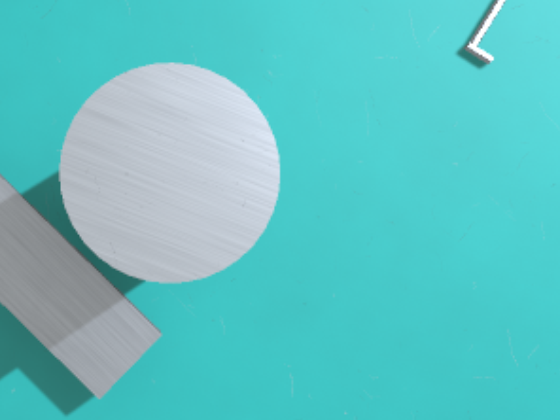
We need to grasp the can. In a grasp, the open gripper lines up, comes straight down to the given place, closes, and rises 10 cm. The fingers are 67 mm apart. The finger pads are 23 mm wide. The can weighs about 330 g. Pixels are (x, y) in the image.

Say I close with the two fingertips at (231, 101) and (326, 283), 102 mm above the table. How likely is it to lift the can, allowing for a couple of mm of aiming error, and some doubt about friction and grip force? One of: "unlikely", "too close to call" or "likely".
unlikely
